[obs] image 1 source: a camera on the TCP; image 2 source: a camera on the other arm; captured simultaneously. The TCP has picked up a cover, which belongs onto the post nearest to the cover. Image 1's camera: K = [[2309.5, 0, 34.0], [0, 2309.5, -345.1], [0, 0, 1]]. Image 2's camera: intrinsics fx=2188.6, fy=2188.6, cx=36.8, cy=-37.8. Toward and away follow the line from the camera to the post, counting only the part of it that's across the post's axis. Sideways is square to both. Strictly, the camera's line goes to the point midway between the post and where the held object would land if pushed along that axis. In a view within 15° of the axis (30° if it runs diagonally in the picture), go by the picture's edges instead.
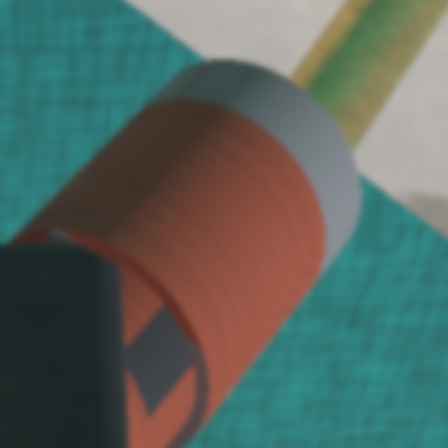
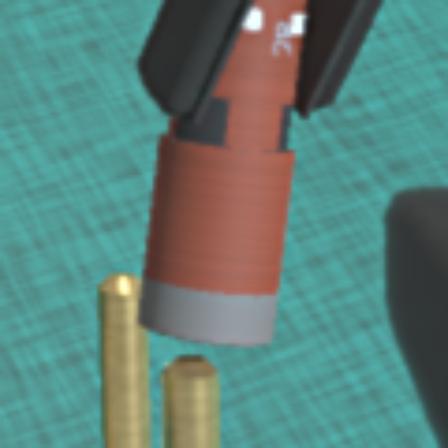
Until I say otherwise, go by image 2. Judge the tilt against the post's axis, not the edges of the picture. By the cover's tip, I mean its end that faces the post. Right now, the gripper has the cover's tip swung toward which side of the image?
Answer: Left
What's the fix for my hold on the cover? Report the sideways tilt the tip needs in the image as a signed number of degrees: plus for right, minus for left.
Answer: 8.4°
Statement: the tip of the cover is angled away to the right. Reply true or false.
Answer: false
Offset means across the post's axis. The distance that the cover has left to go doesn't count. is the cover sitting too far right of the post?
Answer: yes
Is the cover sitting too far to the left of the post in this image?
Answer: No
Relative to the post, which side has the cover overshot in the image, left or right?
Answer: Right
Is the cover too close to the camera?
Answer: No.
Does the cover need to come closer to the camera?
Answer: Yes.
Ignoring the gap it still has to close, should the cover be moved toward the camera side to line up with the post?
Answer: Yes
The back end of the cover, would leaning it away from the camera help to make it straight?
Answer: No
